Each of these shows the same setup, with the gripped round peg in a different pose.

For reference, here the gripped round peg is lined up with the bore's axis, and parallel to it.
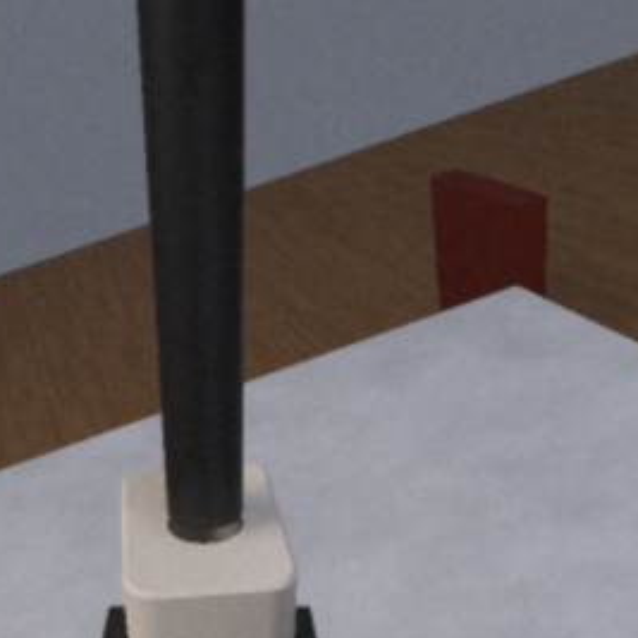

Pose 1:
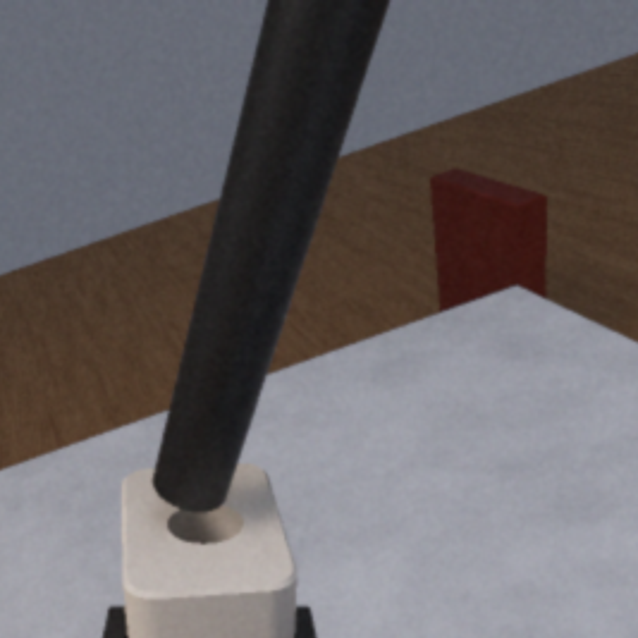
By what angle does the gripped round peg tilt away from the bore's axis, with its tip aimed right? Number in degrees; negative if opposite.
-14.7
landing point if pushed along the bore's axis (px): [191, 519]

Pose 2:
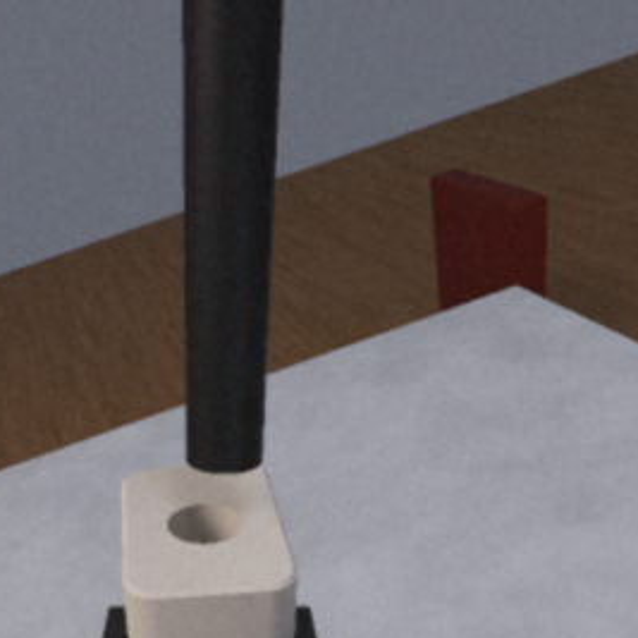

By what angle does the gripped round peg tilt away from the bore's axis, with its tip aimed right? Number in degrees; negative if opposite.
-1.7
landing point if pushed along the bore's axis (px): [224, 512]

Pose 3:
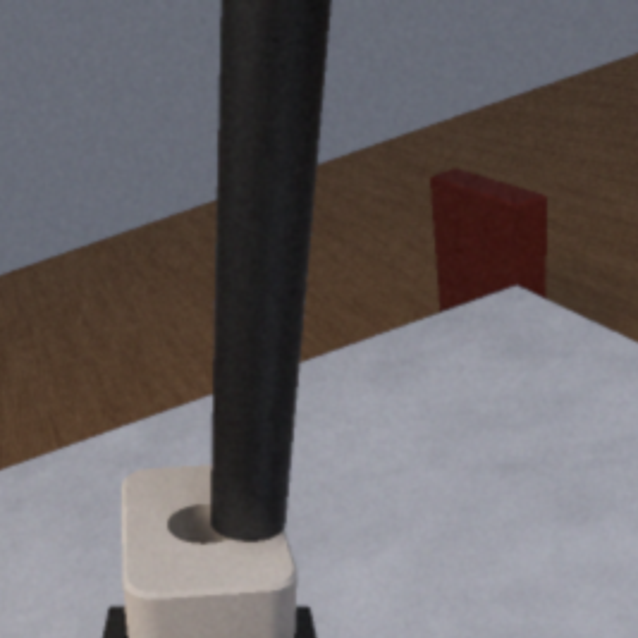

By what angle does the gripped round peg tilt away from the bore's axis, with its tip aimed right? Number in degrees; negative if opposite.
-2.2
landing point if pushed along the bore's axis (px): [247, 525]

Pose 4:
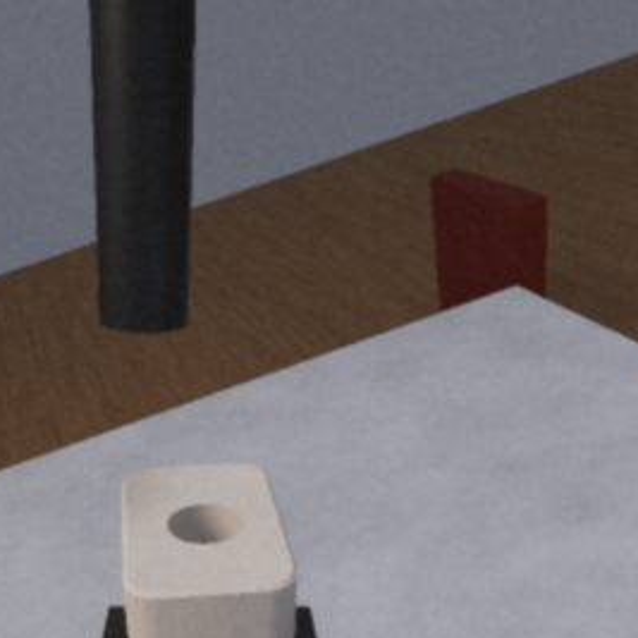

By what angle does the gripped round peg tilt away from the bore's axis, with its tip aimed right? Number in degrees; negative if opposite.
-3.6
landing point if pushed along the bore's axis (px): [158, 529]

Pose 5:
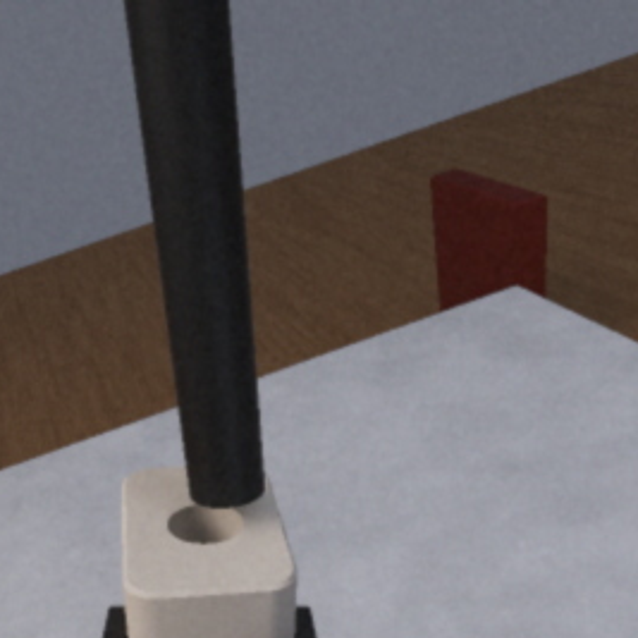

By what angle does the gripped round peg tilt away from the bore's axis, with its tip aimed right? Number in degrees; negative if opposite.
4.8
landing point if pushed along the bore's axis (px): [227, 518]

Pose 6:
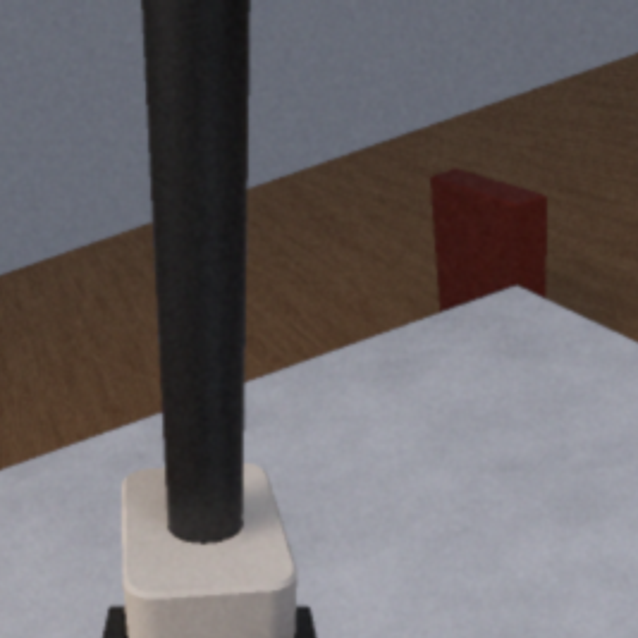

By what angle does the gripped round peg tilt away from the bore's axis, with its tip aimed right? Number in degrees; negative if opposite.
-0.5
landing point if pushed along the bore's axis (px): [205, 523]

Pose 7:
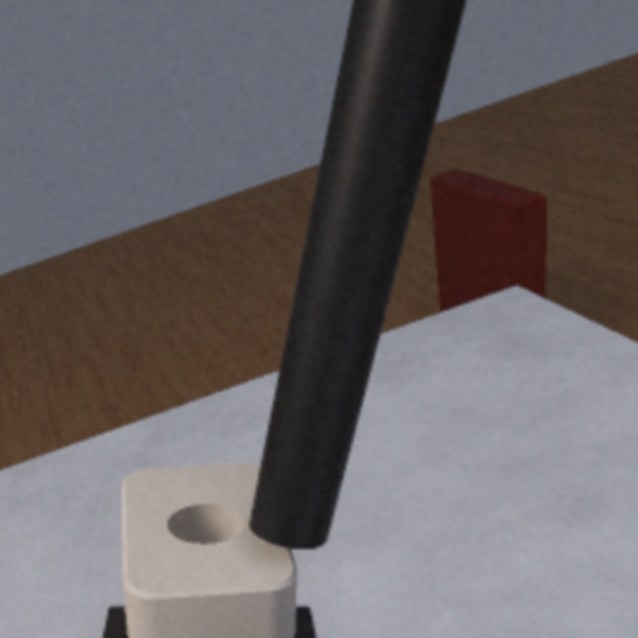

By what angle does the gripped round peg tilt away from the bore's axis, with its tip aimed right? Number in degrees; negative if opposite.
-9.8
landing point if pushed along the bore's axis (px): [287, 549]
